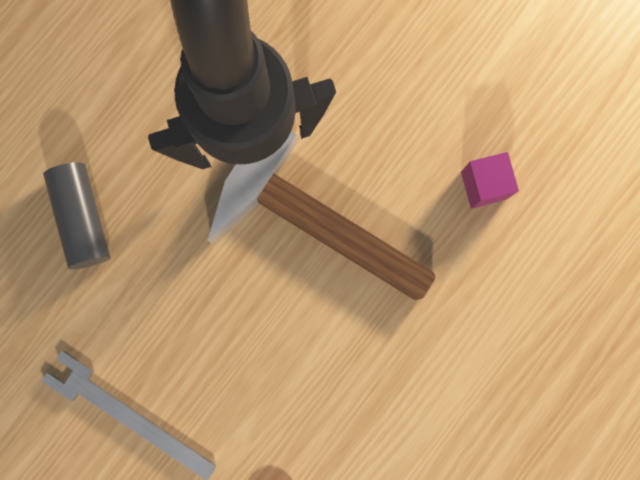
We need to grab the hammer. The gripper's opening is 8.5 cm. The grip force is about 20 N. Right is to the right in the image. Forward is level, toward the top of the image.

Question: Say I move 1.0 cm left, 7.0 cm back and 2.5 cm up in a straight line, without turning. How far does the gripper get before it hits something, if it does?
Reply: All the way
